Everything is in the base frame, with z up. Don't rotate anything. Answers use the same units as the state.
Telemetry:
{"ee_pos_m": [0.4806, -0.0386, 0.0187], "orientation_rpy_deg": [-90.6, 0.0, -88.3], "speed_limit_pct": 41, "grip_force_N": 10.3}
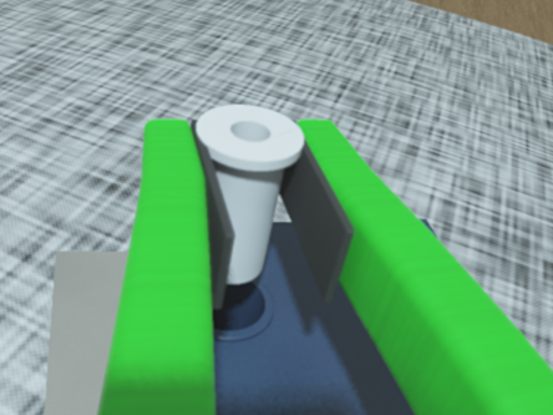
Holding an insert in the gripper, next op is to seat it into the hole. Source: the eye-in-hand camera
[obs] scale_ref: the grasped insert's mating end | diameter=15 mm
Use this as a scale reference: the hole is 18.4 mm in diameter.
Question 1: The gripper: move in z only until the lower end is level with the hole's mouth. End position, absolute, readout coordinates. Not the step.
[0.4806, -0.0386, 0.0086]
